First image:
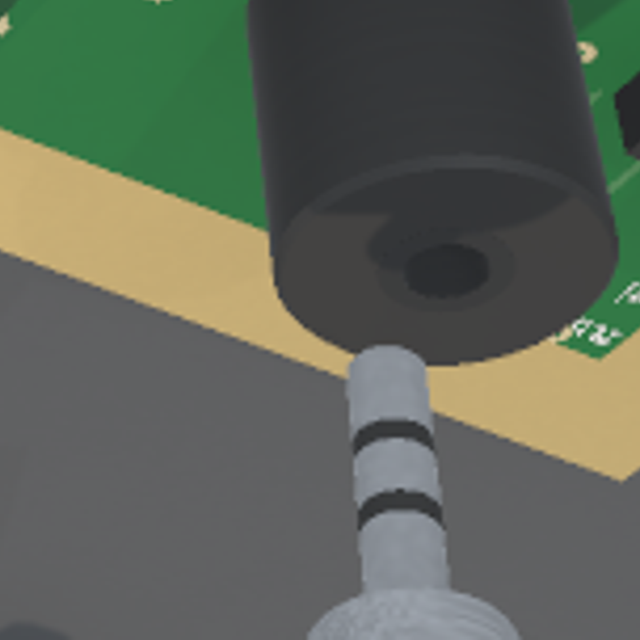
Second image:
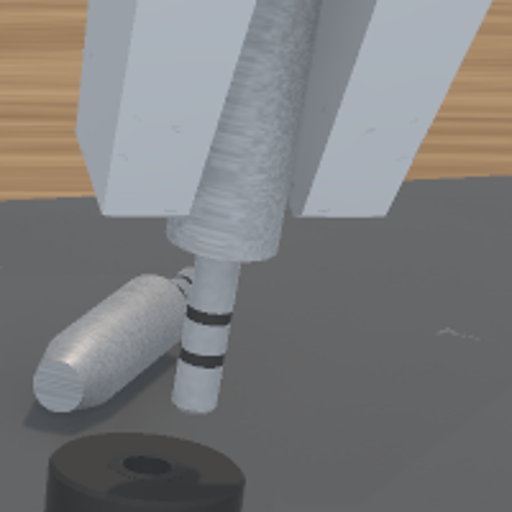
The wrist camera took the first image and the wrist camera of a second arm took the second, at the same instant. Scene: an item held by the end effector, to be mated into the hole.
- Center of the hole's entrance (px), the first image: [446, 270]
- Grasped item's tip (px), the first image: [385, 362]
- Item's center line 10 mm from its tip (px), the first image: [404, 563]
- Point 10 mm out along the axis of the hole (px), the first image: [477, 468]
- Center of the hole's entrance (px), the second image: [147, 466]
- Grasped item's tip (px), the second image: [192, 408]
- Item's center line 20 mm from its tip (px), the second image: [234, 167]
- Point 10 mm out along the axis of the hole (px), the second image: [159, 346]
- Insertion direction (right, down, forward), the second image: [-0.08, 0.91, 0.40]
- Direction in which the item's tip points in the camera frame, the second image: [-0.14, 0.89, 0.43]
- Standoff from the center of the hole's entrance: 5 mm
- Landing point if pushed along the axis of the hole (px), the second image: [186, 464]
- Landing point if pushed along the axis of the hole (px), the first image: [373, 271]

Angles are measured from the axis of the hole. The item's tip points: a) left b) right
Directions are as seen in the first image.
b

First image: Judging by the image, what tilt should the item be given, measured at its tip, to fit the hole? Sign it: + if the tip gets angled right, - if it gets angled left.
-2°

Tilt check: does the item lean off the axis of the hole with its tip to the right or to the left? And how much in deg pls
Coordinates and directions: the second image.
Left, 3°
